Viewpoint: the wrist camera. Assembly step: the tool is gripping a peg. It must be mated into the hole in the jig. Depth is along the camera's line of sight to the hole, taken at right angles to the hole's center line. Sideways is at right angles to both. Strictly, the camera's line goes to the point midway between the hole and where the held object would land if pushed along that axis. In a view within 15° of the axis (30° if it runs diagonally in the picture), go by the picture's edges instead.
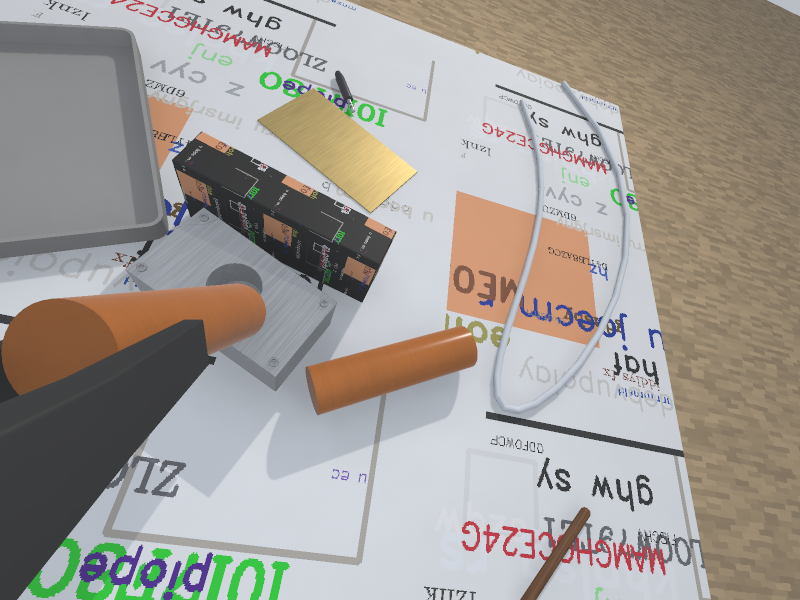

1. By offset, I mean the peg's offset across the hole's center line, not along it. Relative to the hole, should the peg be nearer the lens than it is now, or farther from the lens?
Farther

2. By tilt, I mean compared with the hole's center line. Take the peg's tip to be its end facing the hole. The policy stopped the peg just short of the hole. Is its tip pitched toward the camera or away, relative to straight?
Its tip is pitched away from the camera.

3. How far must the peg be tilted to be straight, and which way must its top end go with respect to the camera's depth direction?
24 degrees, top end away from the camera

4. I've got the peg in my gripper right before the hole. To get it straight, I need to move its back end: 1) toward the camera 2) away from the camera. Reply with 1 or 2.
2

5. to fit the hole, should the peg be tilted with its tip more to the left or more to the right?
left

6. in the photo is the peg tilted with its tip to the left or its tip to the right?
right

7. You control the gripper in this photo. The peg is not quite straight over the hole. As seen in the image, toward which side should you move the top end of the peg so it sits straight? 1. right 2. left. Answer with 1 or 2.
1
